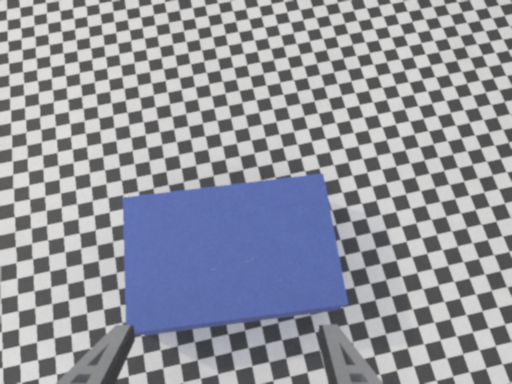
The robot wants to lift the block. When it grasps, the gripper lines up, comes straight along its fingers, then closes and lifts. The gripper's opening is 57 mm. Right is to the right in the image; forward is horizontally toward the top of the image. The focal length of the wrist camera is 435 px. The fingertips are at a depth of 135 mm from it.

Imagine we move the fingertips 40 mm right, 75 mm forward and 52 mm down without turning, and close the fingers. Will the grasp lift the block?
No

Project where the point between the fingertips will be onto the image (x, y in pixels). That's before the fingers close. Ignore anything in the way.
(320, 171)

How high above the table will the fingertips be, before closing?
33 mm
